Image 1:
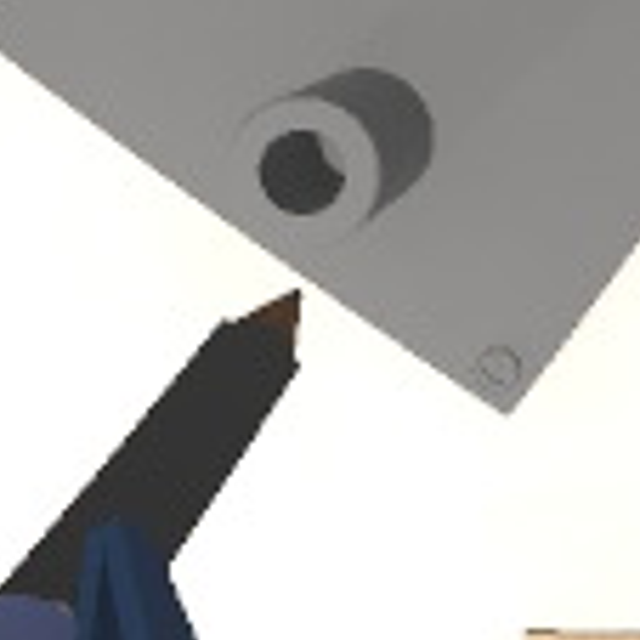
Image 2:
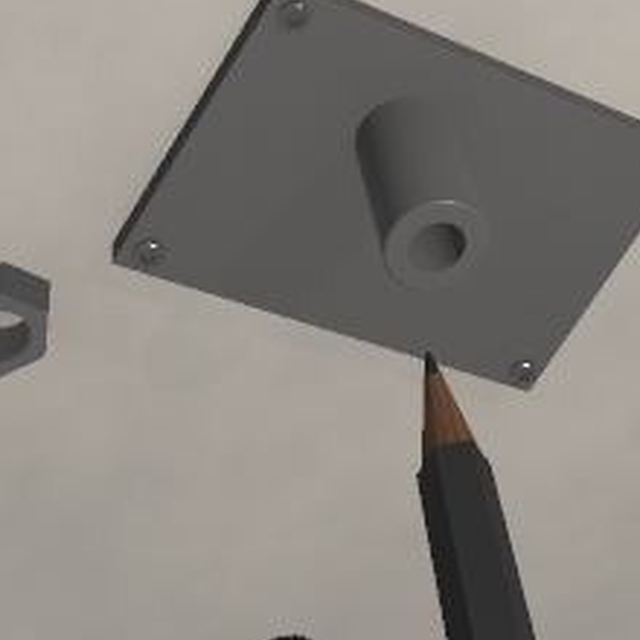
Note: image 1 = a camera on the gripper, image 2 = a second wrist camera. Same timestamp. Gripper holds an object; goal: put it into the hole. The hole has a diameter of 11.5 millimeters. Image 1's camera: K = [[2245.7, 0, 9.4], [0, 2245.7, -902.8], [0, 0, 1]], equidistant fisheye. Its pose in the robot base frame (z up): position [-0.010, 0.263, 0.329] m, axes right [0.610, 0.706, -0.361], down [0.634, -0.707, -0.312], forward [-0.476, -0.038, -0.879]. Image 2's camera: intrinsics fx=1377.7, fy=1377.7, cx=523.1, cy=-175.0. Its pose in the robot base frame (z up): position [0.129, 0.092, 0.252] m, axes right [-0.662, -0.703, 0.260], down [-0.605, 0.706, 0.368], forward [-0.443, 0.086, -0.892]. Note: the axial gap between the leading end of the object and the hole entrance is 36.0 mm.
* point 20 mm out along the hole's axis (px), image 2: [459, 319]
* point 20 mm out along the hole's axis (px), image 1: [261, 194]

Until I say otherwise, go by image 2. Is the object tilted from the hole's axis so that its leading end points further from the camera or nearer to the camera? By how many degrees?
further, 6°

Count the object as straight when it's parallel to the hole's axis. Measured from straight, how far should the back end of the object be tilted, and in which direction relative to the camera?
6°, away from the camera
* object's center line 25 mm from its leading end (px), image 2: [452, 464]

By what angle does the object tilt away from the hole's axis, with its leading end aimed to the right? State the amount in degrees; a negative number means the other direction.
2
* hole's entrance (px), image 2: [436, 247]
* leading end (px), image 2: [428, 355]
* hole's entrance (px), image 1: [301, 172]
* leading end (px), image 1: [297, 292]
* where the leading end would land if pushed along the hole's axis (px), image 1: [366, 240]

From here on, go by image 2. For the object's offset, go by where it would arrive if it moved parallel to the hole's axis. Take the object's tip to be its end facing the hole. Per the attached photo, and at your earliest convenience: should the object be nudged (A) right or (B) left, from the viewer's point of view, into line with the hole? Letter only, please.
A

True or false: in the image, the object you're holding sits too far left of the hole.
True
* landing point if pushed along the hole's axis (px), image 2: [389, 218]
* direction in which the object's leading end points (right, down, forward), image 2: [-0.21, -0.28, 0.94]
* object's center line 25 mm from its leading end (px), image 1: [249, 360]

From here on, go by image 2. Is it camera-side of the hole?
Yes.

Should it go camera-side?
No.
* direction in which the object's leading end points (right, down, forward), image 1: [0.31, 0.22, 0.92]

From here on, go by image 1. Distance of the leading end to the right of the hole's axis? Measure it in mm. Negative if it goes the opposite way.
8

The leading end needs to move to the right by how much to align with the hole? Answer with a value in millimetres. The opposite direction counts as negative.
-8

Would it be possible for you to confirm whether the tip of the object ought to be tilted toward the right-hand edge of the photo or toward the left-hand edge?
It ought to be tilted toward the right-hand edge.

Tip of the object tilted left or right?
Left
